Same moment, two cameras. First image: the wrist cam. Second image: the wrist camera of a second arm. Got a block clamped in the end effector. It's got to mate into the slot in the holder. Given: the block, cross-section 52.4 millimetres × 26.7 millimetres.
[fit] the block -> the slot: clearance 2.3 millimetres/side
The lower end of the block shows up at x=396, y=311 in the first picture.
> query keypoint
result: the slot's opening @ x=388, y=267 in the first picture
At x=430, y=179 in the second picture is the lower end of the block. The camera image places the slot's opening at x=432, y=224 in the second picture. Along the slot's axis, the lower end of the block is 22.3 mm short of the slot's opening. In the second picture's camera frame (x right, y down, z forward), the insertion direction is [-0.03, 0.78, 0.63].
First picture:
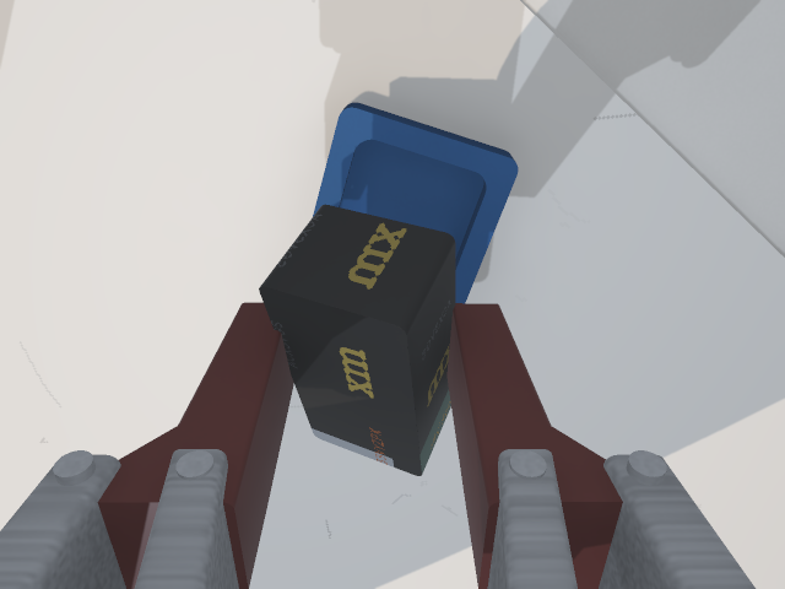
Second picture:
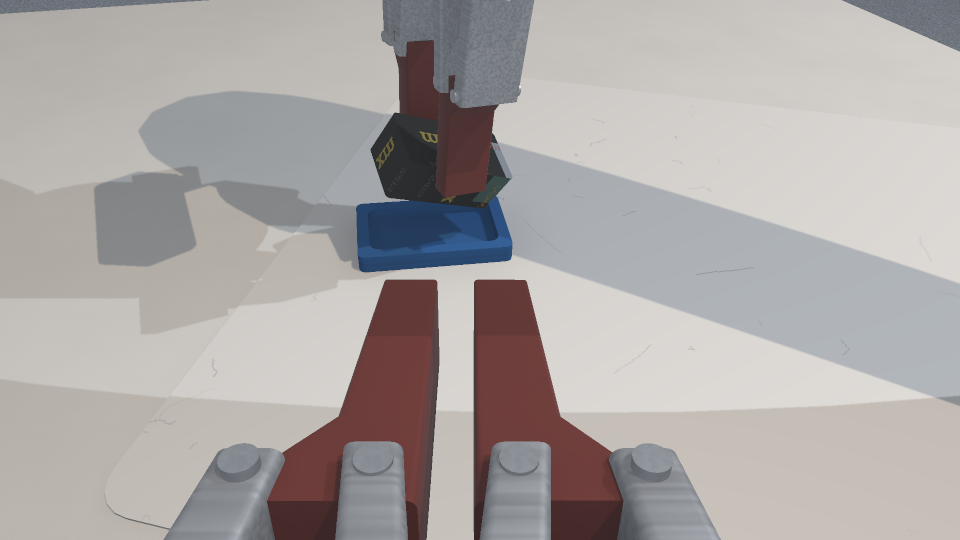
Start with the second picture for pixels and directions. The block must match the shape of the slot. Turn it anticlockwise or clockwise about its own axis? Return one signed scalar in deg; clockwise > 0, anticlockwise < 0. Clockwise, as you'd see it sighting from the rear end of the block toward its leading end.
+17
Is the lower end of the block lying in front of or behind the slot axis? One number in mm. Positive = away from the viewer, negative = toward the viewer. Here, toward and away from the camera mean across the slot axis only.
+2.5
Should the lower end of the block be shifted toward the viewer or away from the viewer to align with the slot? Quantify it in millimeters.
2.5 mm toward
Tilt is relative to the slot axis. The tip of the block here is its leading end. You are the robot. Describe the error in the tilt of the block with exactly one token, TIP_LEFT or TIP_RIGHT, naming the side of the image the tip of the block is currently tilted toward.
TIP_LEFT
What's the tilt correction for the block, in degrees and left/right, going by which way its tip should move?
30° right
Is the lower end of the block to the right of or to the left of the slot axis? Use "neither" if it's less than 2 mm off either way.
neither
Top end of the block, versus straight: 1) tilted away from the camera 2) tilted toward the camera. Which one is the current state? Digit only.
2
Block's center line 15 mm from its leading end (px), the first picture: x=365, y=367
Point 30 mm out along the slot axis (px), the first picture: x=382, y=326
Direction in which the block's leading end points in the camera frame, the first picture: [0.40, -0.71, 0.58]
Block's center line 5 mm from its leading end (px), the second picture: x=435, y=171
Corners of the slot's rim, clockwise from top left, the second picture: x=367, y=209, x=487, y=201, x=499, y=240, x=369, y=249
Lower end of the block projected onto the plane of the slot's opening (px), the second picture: x=431, y=221
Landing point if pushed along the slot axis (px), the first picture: x=399, y=270
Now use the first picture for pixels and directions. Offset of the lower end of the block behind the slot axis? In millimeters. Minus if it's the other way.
+0.4
